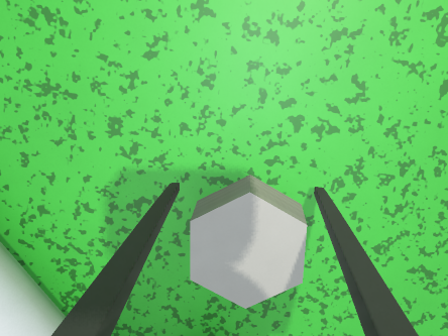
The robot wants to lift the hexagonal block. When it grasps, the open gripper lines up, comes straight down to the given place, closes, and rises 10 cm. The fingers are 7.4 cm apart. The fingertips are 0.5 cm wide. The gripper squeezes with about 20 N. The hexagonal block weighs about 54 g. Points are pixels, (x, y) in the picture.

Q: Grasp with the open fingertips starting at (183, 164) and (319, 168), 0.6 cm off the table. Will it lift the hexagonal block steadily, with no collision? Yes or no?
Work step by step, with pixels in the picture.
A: Way in: clear.
Between the pads: nothing. They close 0.5 cm to the side of it.
Answer: No
